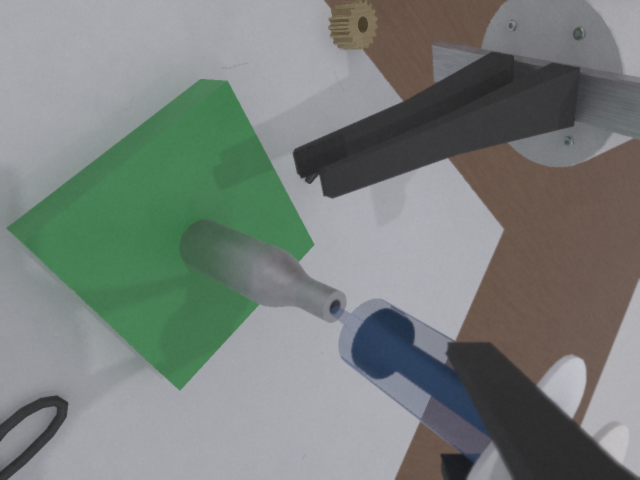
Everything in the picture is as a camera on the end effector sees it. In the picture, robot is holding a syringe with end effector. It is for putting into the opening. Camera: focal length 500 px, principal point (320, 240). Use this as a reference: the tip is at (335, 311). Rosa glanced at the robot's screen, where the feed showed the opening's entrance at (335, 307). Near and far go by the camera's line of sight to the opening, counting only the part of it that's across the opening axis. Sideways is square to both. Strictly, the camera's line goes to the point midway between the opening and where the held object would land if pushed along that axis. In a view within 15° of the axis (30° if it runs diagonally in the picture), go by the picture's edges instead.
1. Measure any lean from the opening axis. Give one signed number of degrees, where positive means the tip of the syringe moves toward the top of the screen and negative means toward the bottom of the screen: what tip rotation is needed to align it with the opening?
-6
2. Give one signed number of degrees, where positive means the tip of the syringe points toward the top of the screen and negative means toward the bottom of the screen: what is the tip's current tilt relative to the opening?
6
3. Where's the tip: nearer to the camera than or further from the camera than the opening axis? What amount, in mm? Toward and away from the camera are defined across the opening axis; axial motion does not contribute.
Nearer, 5 mm
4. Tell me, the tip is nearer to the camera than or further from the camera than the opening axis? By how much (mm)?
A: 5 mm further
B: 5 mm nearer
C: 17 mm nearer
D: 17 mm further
B
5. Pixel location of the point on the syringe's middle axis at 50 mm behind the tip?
(447, 386)
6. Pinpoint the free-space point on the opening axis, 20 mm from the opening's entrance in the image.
(377, 327)
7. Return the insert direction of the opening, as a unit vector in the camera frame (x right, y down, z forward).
[-0.70, -0.25, 0.67]
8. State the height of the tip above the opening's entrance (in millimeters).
5 mm
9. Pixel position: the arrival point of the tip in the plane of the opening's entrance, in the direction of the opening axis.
(325, 306)
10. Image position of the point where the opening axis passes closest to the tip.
(344, 311)
